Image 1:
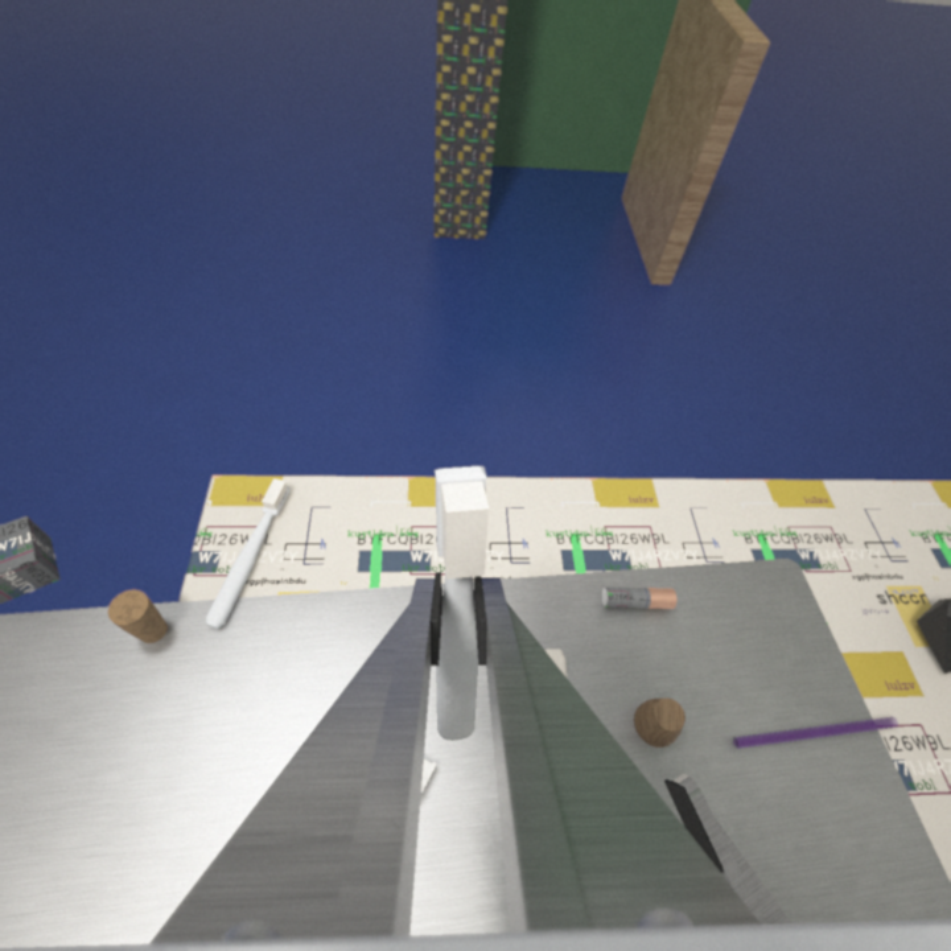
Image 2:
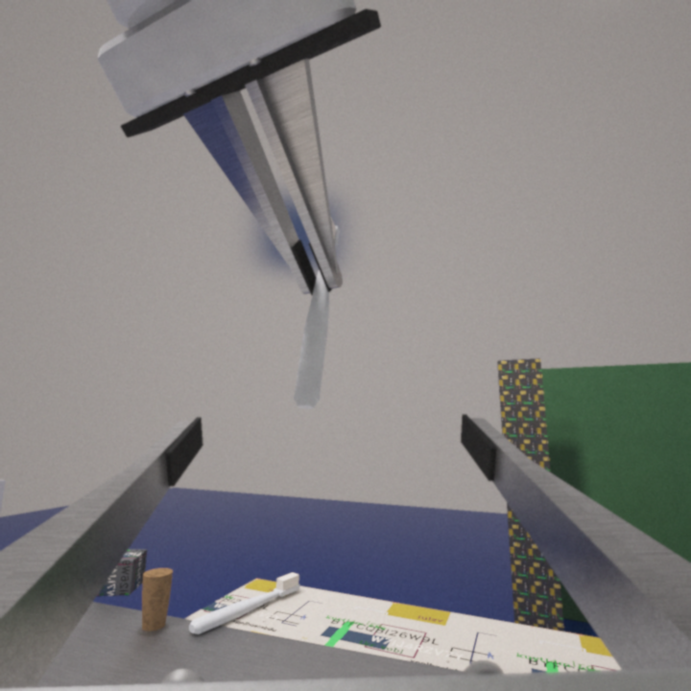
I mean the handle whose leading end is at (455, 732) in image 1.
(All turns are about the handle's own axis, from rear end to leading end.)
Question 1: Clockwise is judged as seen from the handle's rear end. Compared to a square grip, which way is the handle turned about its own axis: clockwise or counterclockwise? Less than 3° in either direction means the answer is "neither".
counterclockwise
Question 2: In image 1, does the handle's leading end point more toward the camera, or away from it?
away
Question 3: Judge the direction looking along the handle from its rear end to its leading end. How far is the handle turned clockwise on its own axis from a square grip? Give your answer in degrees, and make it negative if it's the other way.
-7
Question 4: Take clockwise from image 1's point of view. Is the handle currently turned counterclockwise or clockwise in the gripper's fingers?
counterclockwise
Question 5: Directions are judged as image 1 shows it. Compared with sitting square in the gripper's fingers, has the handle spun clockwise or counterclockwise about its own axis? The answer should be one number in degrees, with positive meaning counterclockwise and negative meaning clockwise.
7
